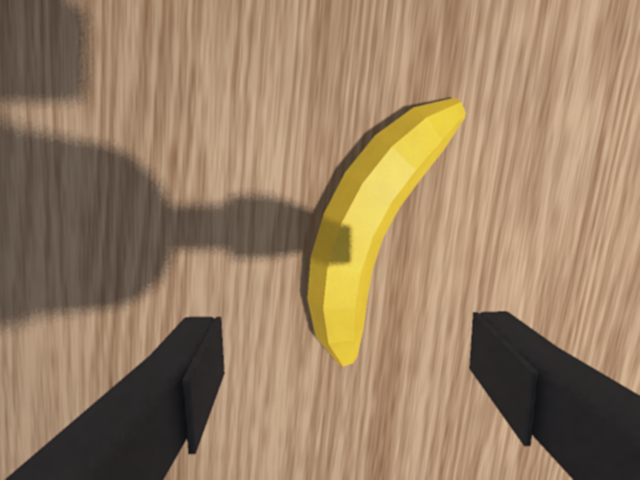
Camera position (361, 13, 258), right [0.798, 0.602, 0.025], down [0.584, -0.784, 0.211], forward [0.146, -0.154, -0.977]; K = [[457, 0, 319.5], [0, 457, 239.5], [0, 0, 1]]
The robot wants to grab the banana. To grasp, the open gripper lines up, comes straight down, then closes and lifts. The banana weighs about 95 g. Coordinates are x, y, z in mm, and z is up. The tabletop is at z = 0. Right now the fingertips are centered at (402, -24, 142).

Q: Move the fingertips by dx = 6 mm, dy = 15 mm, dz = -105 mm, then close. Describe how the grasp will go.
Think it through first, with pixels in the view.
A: Open fingertips: (288, 236) and (425, 235)
Their height above the table: 36 mm
Way in: clear.
Between the pads: nothing. They close 6 mm short of it.
Answer: The fingers miss it, and close on air.

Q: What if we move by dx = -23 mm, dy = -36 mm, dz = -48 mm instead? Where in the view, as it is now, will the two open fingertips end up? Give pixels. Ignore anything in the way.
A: (143, 327) and (321, 324)

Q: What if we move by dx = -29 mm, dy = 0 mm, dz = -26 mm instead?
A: (163, 260) and (376, 257)

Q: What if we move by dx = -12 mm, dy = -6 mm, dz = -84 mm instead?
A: (227, 258) and (377, 256)

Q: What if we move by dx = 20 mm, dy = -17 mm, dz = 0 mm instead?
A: (248, 429) and (484, 423)
